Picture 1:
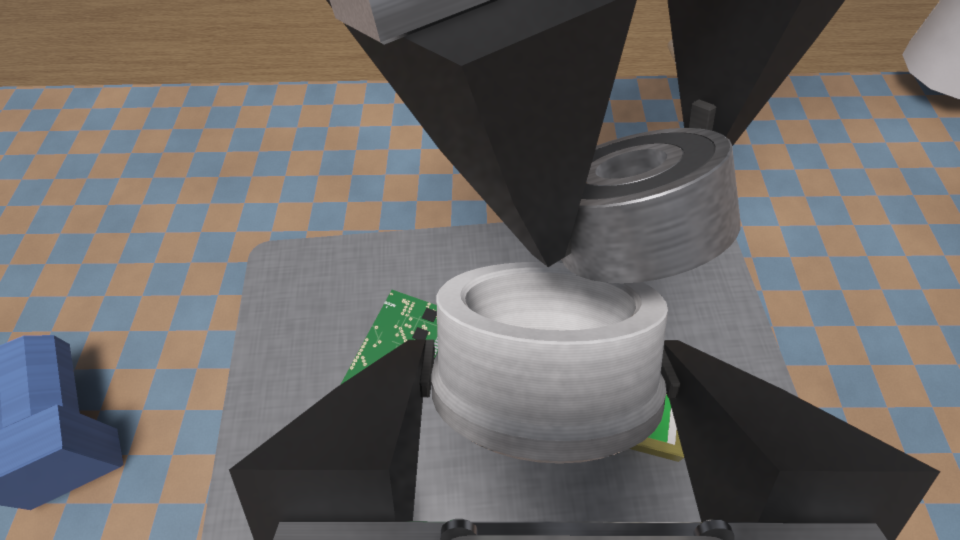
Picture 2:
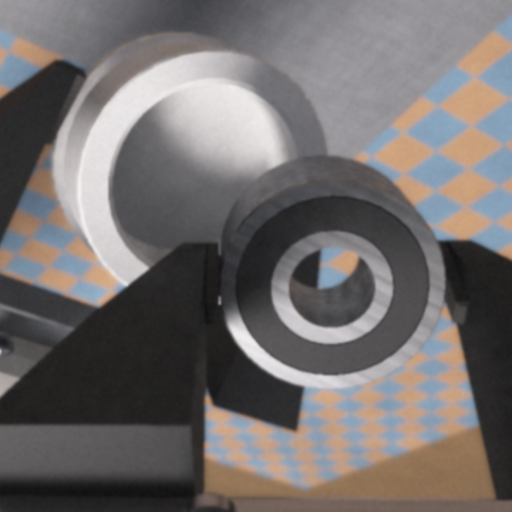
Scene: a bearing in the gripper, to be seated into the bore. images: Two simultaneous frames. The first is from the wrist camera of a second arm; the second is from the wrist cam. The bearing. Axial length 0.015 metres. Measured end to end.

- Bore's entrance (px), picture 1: [549, 293]
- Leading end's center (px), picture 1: [645, 234]
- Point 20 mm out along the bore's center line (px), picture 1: [553, 197]
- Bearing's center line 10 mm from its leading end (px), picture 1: [635, 188]
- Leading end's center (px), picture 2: [320, 252]
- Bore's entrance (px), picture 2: [210, 183]
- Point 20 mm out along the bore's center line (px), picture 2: [254, 215]
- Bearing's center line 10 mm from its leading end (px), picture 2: [327, 275]
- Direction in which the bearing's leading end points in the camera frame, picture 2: [0.05, -0.24, 0.97]
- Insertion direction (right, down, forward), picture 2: [-0.31, -0.22, 0.92]
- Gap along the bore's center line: 13 mm
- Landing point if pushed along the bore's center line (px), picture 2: [287, 229]
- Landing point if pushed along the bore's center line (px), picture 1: [638, 297]
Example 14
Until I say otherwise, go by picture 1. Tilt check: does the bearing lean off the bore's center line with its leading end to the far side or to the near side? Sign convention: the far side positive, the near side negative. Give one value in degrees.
14.1
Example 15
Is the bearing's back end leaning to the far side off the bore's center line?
No
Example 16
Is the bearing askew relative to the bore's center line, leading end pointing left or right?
Right
